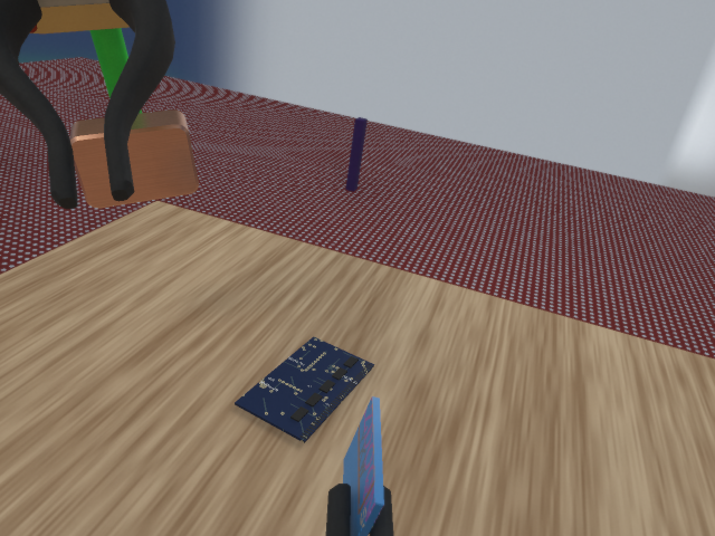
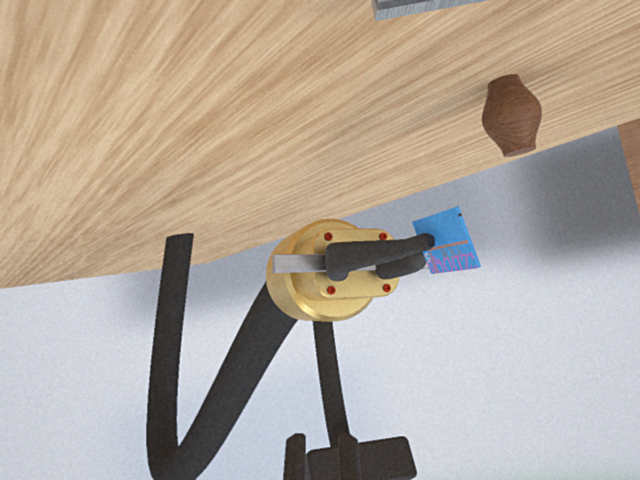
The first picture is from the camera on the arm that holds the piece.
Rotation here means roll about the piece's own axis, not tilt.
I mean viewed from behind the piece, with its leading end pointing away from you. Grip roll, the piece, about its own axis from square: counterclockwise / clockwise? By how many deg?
clockwise, 18°
